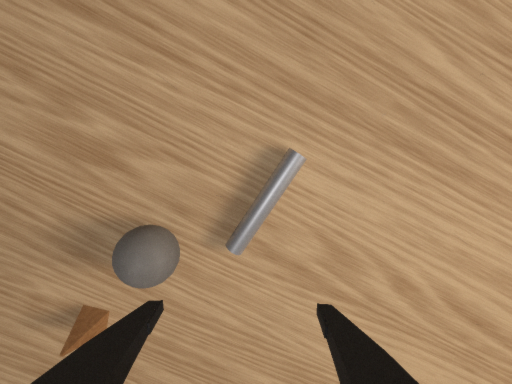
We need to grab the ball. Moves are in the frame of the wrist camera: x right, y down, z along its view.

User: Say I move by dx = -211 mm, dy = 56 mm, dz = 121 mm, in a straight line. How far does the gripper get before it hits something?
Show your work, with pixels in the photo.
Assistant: Path of the gripper's tip: (239, 306) to (62, 301)
Height above the table: 111 mm to 10 mm
Nothing is in the way.
Answer: All the way
